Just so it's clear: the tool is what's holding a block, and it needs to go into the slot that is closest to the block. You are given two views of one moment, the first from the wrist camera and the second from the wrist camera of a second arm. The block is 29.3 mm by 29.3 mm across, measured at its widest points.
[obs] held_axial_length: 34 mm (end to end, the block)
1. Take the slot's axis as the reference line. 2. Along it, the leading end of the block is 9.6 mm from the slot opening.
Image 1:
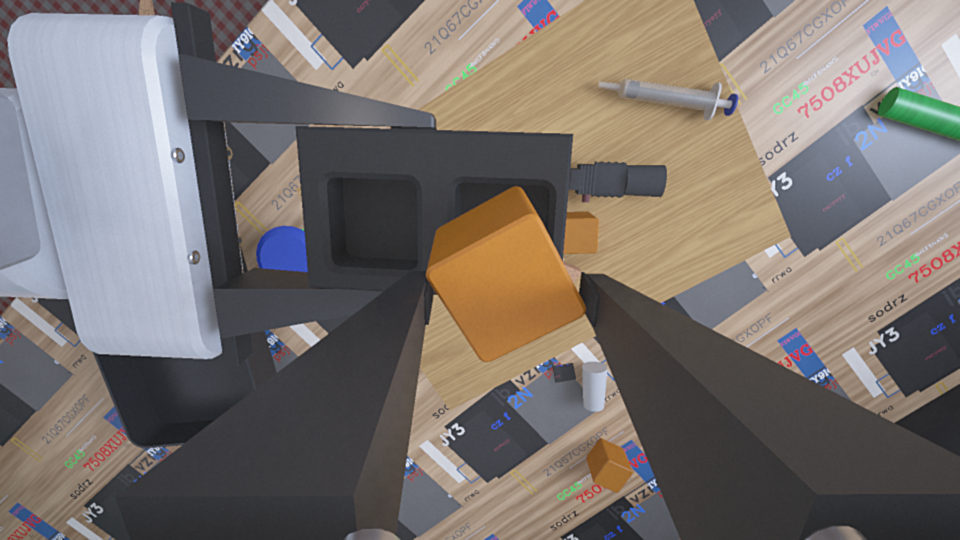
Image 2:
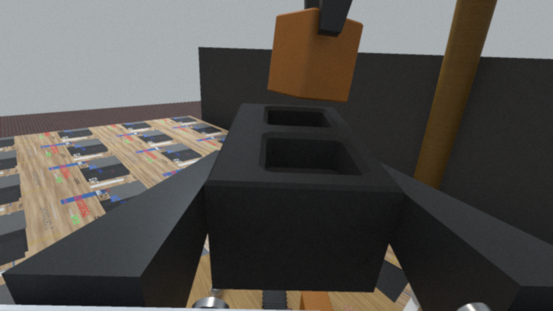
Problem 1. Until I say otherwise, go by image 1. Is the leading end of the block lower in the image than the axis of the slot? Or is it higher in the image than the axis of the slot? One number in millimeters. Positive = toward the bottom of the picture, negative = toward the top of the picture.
3

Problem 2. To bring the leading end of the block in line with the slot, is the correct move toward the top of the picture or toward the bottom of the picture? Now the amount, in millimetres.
Up, 3 mm

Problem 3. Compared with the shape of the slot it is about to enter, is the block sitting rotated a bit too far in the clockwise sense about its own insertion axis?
No

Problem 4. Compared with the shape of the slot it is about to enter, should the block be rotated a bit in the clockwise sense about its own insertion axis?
Yes

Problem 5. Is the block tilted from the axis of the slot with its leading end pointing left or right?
Left

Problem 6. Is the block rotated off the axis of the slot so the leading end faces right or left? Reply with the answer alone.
Left

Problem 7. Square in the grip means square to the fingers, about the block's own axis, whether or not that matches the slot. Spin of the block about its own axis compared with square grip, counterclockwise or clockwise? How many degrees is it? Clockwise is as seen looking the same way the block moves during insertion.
Counterclockwise, 30.5°

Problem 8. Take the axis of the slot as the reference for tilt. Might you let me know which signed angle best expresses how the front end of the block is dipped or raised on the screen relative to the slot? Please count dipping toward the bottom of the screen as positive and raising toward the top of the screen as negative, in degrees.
-5.1°

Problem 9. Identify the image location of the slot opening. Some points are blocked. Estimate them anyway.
(500, 232)

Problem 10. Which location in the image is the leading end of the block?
(498, 248)

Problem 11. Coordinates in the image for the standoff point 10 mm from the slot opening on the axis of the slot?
(498, 238)

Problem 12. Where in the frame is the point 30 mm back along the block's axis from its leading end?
(506, 287)

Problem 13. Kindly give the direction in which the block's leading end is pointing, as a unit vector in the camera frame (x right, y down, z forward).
[-0.03, -0.36, 0.93]

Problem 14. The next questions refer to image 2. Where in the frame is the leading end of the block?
(306, 96)

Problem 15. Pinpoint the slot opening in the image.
(298, 115)

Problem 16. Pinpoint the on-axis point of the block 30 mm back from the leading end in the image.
(317, 29)

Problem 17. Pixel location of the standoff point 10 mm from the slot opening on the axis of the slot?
(299, 95)

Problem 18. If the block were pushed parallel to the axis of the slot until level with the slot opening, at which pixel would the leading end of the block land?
(304, 115)

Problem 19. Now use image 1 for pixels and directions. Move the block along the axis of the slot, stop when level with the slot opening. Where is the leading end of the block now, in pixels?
(500, 241)
